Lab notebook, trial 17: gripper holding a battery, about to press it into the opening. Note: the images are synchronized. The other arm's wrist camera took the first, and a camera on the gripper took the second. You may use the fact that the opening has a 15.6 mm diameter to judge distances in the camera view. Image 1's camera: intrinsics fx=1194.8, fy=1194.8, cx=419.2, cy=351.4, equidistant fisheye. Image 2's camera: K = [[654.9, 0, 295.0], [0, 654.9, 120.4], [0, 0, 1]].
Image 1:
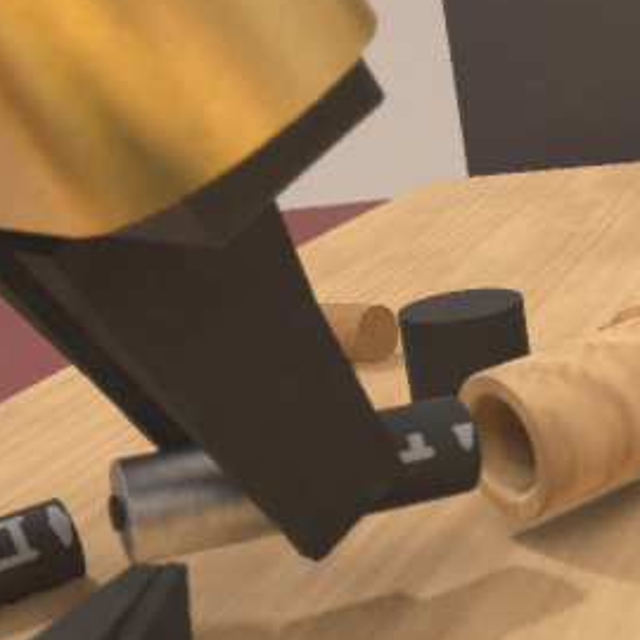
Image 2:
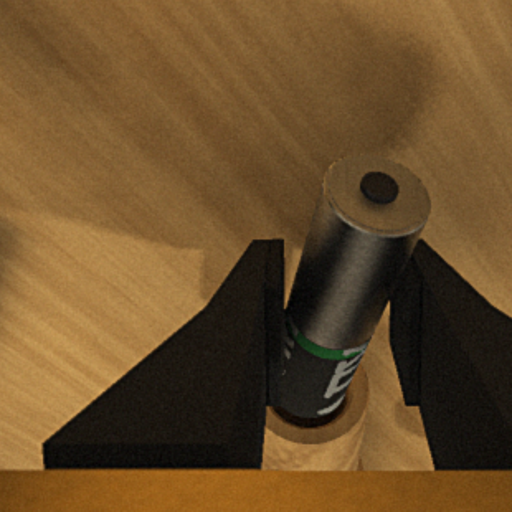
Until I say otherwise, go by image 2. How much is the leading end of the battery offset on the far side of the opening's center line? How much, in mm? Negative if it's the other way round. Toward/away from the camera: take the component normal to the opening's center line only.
-3.3
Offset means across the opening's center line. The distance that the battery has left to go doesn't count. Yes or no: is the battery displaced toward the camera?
Yes
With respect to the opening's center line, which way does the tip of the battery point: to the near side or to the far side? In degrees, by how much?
far side, 4.8°
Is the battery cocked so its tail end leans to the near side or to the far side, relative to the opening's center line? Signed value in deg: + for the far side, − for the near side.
-4.8
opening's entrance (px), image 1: (500, 448)
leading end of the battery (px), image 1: (460, 443)
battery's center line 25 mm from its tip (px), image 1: (298, 477)
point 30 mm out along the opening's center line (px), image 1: (327, 515)
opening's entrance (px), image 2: (308, 385)
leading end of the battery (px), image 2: (306, 378)
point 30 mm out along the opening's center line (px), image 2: (316, 279)
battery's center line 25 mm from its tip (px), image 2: (336, 300)
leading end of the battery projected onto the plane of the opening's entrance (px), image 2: (304, 401)
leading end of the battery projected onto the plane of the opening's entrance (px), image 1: (500, 429)
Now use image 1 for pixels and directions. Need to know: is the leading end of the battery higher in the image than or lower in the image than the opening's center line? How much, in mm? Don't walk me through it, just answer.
higher, 2.7 mm
